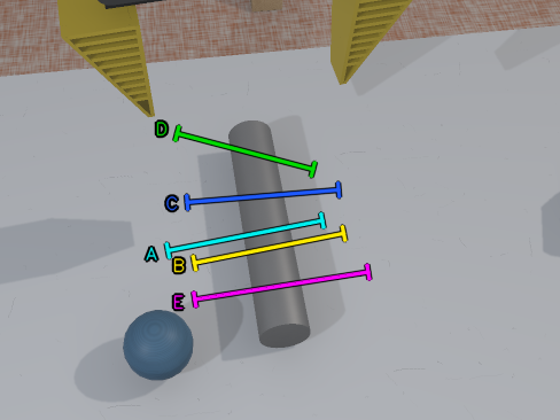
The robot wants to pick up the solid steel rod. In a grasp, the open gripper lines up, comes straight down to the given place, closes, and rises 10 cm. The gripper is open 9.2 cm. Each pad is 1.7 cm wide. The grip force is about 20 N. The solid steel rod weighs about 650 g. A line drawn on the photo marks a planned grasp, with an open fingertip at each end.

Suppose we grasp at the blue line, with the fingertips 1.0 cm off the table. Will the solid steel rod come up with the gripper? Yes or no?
Yes
